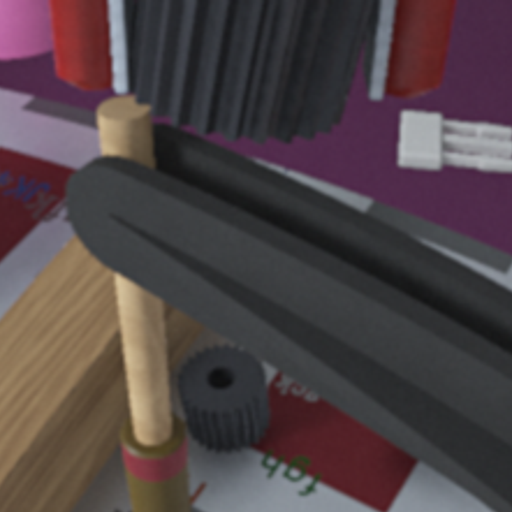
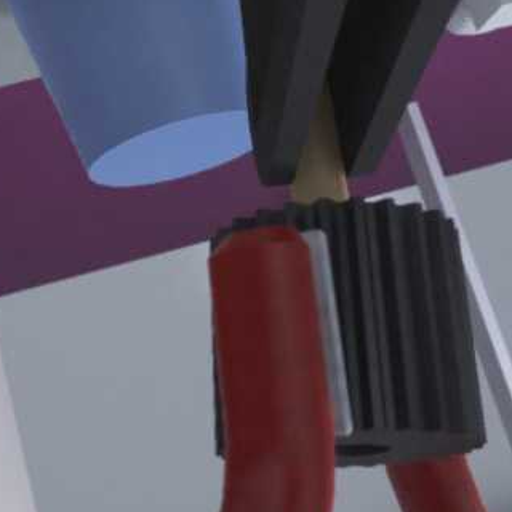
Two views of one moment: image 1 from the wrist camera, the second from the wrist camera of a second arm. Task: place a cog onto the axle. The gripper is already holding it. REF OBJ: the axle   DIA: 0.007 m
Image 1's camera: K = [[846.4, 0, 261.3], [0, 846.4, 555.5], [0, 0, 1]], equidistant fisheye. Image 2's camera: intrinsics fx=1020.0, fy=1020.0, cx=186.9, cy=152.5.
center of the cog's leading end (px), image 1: (235, 91)
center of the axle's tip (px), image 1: (124, 107)
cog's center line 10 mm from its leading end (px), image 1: (250, 18)
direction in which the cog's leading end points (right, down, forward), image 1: [-0.18, 0.54, 0.82]
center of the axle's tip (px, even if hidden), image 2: (324, 225)
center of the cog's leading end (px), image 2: (332, 242)
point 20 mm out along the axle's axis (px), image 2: (351, 387)
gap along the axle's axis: 5.6 mm
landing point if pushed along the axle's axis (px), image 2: (323, 192)
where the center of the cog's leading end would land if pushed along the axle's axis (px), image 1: (235, 129)

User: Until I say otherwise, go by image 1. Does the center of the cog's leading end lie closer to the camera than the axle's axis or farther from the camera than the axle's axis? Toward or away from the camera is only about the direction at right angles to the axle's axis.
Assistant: closer

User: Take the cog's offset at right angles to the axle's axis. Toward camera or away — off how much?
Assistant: 7.3 mm toward the camera.

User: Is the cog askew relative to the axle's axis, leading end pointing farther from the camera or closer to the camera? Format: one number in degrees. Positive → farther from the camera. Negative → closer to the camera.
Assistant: -1.1

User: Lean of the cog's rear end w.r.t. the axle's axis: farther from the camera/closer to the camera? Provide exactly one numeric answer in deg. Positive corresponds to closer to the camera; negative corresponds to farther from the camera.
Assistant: -1.1

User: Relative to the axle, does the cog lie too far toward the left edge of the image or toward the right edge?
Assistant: It lies too far toward the right edge.

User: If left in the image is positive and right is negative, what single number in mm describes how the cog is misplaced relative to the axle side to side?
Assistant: -14.2 mm

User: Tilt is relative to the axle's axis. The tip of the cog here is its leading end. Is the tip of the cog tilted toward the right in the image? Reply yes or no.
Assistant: no

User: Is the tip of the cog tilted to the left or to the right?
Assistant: The tip is tilted to the left.

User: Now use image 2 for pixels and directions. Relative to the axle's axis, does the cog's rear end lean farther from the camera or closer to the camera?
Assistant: closer

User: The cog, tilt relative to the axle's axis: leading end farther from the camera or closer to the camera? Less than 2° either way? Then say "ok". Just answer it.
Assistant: farther
